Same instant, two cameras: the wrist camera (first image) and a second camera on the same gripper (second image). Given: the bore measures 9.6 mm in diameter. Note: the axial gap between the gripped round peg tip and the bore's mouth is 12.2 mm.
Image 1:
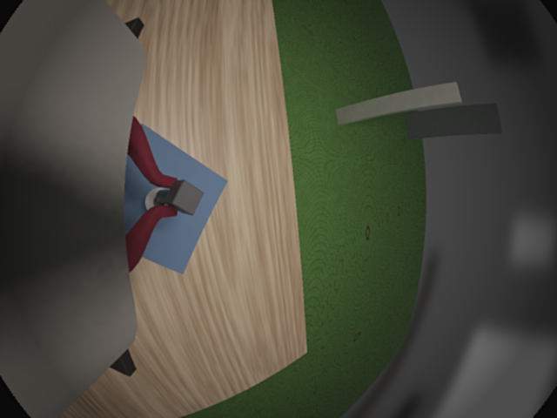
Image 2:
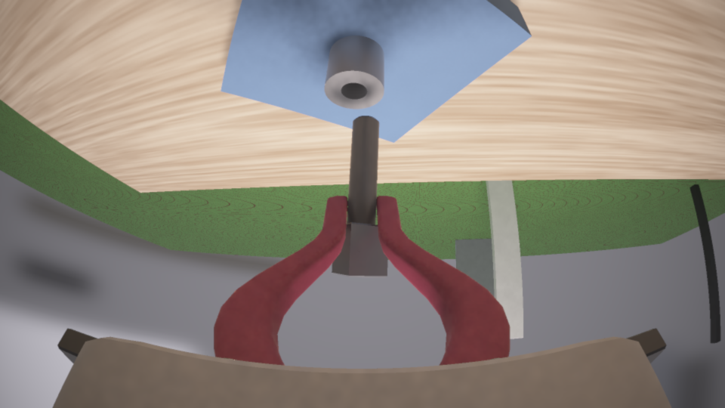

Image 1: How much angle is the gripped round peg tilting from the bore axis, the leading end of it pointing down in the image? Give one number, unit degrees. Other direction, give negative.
-0.8
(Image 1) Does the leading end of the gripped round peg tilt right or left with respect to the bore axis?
Left
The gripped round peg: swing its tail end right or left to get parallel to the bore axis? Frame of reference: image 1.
Left
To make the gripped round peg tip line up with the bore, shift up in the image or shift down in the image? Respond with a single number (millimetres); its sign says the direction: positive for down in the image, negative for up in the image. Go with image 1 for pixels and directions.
5
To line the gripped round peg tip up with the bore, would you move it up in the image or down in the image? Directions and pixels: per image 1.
Down
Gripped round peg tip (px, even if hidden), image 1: (161, 196)
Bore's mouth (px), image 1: (159, 202)
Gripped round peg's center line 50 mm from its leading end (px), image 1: (186, 197)
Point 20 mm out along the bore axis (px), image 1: (160, 203)
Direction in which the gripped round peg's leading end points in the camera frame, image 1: [-0.75, -0.05, 0.66]
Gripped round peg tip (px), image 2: (366, 119)
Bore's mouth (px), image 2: (354, 91)
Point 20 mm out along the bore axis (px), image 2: (350, 136)
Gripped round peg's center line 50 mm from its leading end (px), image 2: (359, 266)
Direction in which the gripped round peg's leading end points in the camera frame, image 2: [0.05, -0.98, 0.19]
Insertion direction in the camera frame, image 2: [0.04, -0.93, 0.36]
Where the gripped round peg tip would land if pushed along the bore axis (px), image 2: (367, 93)
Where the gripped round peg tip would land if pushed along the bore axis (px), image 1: (160, 196)
